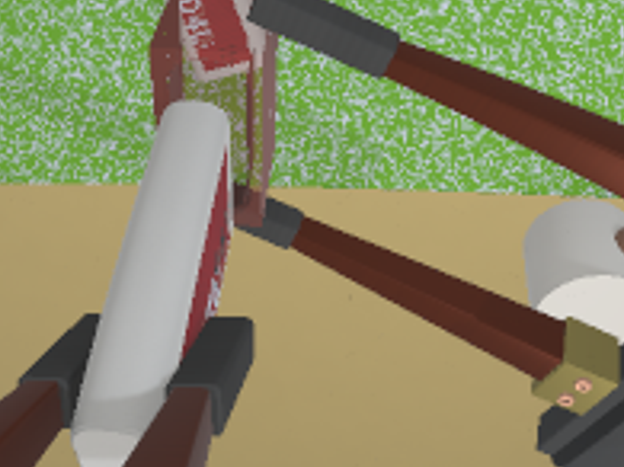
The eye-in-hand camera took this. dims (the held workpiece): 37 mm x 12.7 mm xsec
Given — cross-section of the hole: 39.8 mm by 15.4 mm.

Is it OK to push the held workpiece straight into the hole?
Yes. It's lined up and straight, so push it straight in.
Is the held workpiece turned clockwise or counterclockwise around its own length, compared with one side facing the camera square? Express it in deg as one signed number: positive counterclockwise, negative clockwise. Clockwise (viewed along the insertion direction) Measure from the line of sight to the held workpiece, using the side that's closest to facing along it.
13
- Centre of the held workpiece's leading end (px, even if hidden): [199, 174]
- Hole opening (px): [208, 144]
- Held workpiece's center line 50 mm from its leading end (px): [149, 390]
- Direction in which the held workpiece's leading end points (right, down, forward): [0.03, -0.75, 0.66]
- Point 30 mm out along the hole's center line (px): [181, 253]
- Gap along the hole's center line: 9.7 mm
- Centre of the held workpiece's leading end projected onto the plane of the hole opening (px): [207, 142]
